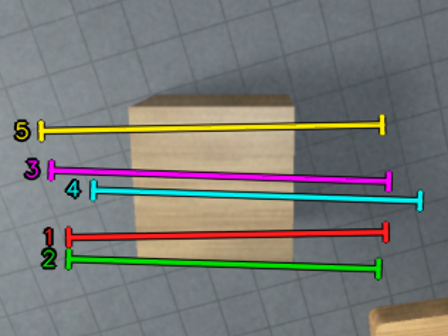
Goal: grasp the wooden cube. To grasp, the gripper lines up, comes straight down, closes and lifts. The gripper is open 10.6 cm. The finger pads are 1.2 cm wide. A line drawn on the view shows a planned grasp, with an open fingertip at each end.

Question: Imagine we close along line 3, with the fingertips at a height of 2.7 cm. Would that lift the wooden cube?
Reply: Yes.
